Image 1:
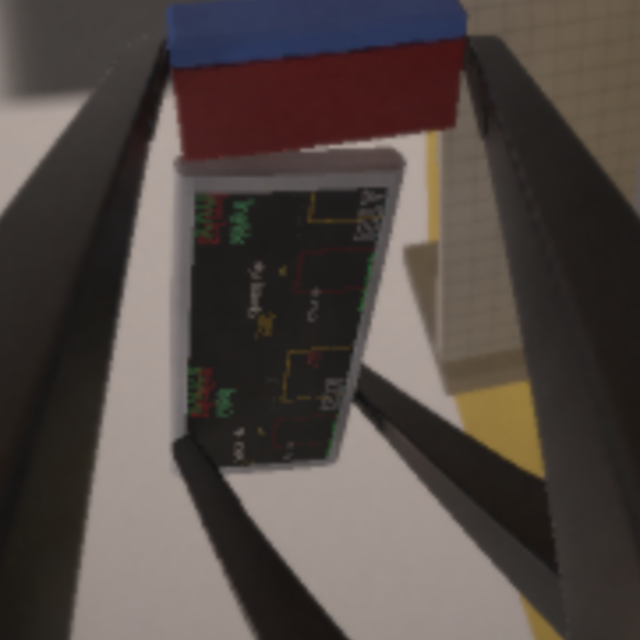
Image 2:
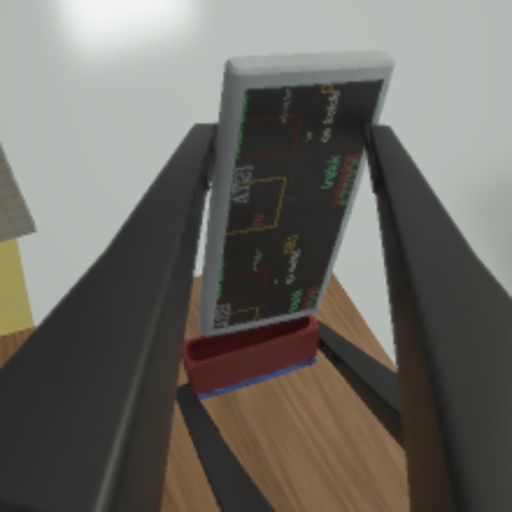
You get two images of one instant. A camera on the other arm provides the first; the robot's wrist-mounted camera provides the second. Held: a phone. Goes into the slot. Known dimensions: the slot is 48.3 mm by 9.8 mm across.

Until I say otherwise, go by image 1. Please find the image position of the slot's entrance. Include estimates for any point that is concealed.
(316, 125)
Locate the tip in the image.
(293, 158)
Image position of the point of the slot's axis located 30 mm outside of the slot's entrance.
(317, 233)
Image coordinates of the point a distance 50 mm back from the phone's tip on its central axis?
(271, 329)
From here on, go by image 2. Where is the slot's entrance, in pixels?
(249, 335)
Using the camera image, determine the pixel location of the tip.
(260, 318)
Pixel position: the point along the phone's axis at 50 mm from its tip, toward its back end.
(281, 223)
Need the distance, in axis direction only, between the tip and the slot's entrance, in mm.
8.1 mm
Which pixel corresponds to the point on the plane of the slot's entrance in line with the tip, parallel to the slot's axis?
(260, 331)
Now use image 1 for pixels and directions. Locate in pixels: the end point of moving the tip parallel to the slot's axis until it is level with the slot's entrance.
(292, 127)
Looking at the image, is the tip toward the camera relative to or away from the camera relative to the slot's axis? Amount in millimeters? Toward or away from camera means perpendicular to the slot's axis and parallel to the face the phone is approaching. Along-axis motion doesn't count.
toward, 0.4 mm
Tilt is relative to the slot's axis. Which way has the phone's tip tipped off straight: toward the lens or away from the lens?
Away from the lens, by 6°.
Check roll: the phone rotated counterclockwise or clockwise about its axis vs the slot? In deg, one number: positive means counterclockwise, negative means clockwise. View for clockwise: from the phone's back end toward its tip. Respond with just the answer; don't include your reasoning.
-1
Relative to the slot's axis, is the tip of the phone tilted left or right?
right
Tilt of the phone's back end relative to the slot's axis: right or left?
left
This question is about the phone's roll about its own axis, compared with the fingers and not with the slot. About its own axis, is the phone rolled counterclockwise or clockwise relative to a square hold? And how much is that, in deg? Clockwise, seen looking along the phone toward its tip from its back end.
counterclockwise, 23°
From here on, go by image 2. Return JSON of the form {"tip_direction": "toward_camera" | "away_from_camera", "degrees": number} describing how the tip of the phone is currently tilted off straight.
{"tip_direction": "away_from_camera", "degrees": 2}
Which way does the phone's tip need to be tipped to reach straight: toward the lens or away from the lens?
Toward the lens, by 2°.
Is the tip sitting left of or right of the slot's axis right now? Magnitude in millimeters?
right, 4.3 mm
